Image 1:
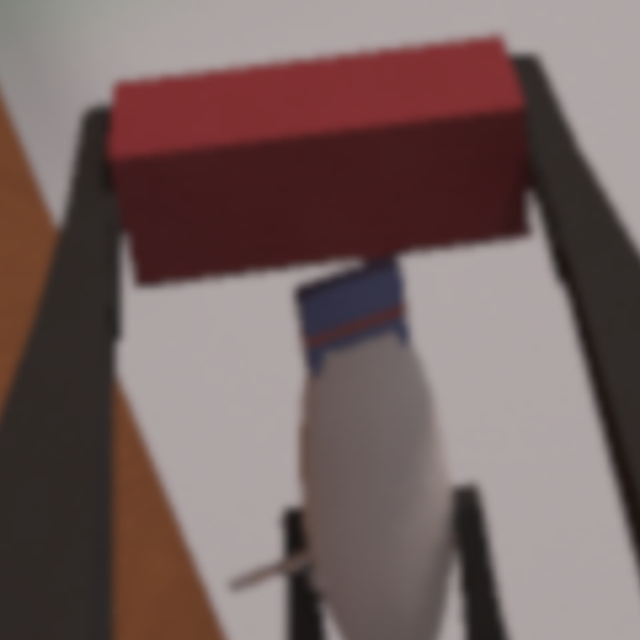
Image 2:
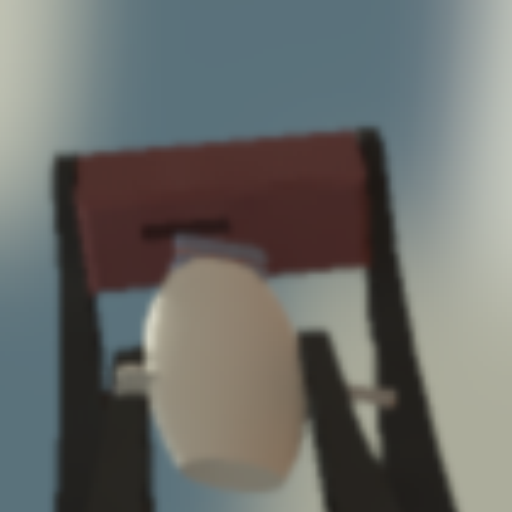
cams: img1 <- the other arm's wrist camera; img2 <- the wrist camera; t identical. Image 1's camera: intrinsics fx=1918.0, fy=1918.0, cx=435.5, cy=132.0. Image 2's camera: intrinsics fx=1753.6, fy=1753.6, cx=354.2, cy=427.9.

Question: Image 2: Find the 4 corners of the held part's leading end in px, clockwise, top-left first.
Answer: (178, 234), (262, 249), (259, 264), (176, 249)

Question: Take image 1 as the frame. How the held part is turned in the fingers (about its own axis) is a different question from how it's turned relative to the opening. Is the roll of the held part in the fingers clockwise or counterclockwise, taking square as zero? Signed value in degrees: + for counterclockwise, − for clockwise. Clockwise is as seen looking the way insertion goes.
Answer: -16

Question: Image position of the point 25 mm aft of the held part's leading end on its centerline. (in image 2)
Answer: (223, 317)

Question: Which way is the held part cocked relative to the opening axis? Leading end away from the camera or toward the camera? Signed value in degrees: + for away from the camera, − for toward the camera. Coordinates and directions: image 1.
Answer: -9

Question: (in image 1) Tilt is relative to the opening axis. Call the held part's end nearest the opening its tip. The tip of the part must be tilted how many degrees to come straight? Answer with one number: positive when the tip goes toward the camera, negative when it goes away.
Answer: -9°

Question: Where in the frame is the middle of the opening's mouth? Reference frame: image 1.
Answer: (381, 212)

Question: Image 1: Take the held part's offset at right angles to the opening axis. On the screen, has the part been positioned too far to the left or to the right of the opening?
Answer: It has been positioned too far to the left.

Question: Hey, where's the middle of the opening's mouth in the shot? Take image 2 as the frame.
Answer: (186, 229)

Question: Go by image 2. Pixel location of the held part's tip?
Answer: (219, 249)

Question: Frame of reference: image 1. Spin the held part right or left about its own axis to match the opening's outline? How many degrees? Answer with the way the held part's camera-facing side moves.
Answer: left, 16°

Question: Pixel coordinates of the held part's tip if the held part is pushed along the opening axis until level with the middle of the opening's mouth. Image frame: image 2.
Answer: (217, 224)

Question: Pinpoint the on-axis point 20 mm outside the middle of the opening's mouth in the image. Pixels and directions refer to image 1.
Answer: (398, 366)

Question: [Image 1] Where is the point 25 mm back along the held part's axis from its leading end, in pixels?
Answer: (369, 433)

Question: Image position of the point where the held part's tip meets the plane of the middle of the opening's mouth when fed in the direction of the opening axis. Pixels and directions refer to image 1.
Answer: (340, 216)

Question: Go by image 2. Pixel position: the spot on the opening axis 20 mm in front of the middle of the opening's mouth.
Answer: (190, 300)

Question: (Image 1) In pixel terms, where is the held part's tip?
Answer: (347, 275)

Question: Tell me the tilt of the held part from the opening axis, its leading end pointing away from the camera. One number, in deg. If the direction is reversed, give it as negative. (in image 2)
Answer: 9

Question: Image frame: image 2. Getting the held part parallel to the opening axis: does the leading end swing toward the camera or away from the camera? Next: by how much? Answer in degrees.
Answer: toward, 9°
